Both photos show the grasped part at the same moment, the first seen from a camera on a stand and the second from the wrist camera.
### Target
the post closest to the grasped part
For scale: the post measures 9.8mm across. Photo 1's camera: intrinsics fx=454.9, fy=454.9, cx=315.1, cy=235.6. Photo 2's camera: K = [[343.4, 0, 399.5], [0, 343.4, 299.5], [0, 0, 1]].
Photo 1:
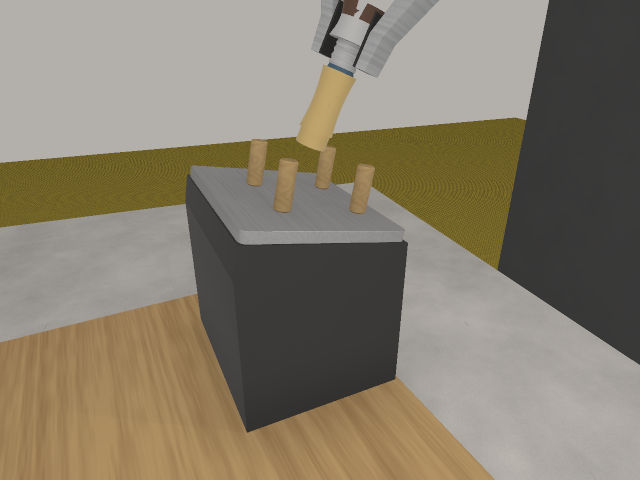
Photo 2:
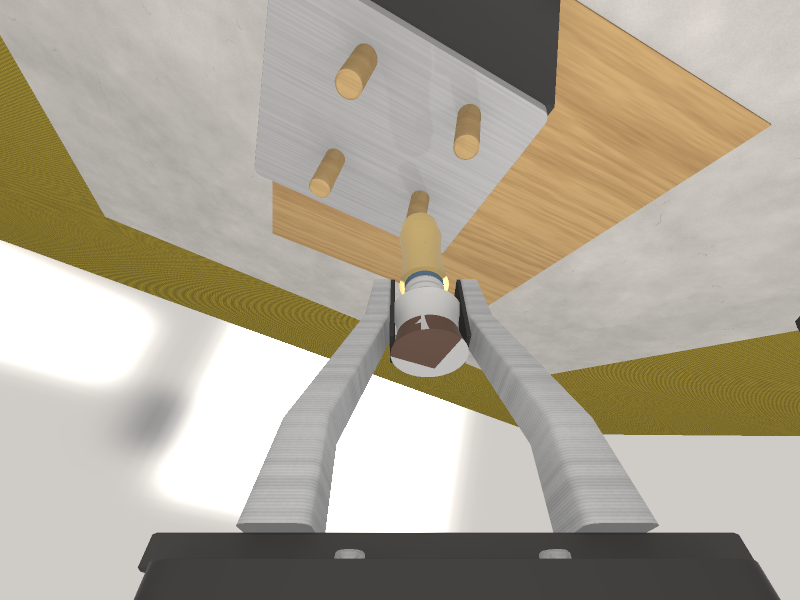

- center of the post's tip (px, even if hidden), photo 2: (413, 231)
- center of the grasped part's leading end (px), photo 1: (309, 145)
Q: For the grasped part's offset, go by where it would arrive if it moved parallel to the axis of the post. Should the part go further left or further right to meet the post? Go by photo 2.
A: left
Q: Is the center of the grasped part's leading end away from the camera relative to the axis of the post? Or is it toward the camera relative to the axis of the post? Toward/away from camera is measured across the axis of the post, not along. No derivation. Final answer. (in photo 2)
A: toward
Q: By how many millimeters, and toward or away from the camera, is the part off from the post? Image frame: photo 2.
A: 10.0 mm toward the camera.
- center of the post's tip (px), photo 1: (289, 159)
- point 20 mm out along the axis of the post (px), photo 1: (295, 120)
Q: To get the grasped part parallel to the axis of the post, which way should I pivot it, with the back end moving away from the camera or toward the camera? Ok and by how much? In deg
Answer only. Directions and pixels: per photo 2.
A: 10° away
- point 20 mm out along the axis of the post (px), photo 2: (406, 261)
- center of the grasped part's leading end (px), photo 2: (419, 228)
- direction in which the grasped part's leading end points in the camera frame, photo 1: [-0.38, 0.87, 0.31]
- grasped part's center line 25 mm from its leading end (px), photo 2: (422, 262)
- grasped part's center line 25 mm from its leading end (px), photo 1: (328, 99)
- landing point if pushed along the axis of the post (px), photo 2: (421, 216)
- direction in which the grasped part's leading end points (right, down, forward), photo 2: [0.00, -0.69, 0.73]
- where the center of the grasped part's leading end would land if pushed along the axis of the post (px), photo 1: (307, 161)
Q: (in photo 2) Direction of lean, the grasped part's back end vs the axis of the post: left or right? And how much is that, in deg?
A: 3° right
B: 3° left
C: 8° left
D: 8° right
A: D
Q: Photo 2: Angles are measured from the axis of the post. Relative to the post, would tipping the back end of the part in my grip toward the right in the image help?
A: No
